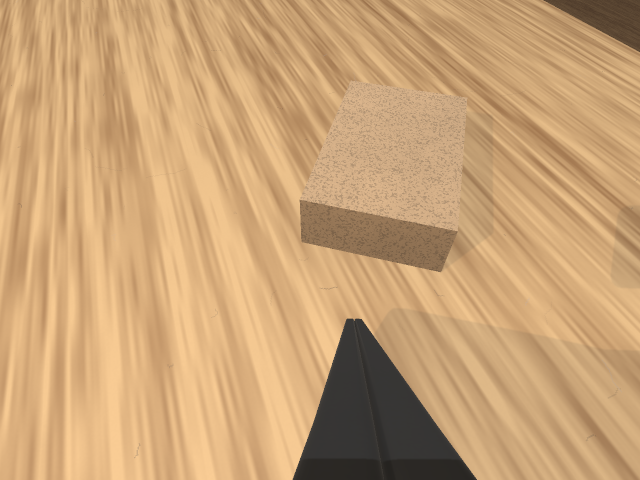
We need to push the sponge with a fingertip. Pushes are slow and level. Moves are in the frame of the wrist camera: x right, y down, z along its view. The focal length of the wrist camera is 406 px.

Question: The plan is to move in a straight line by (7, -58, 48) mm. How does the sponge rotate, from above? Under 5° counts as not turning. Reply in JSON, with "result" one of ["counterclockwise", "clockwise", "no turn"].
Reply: {"result": "clockwise"}

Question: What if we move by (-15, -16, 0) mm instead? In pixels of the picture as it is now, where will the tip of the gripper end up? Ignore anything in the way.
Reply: (308, 284)
